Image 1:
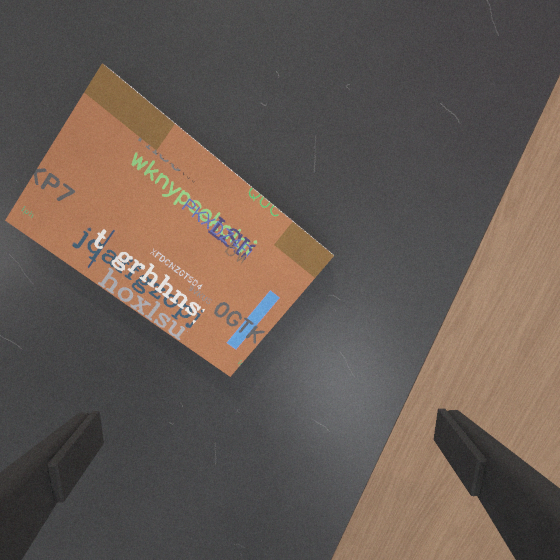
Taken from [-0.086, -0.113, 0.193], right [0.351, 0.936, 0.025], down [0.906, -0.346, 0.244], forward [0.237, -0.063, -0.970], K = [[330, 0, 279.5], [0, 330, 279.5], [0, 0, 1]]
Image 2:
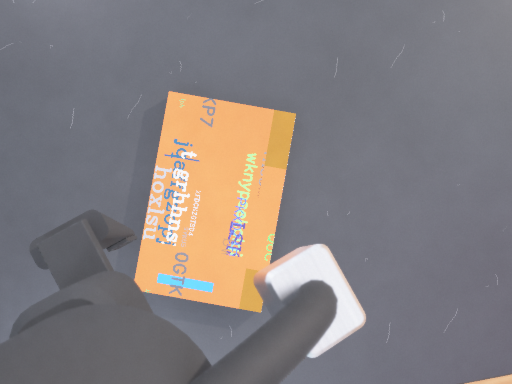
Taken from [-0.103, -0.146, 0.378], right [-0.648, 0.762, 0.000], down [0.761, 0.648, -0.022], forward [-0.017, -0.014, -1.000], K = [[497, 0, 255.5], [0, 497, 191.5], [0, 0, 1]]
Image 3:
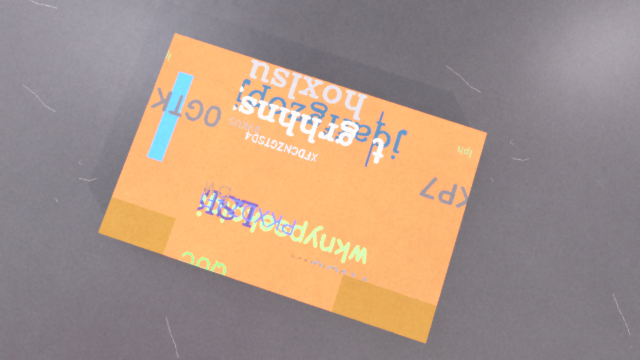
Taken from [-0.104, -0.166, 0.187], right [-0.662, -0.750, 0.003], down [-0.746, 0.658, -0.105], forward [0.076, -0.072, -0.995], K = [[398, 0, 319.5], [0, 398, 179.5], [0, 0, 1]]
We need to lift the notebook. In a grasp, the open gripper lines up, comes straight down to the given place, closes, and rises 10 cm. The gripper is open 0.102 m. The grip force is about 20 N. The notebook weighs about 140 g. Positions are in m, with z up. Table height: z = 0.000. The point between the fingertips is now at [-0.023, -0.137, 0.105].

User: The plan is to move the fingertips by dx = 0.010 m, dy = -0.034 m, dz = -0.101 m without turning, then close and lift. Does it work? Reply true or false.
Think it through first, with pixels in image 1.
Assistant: Open fingertips: [142, 345] and [308, 344]
Their height above the table: 0.004 m
Way in: clear.
The fingers overlap it by 0.008 m from their tips.
They meet a corner or a slope.
That's too steep for friction to hold.
Answer: false

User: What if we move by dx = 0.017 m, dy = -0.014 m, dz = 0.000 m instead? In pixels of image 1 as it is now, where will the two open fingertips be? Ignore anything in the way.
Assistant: [89, 483] and [406, 478]

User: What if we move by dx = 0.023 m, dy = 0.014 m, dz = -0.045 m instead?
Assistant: [205, 390] and [429, 388]
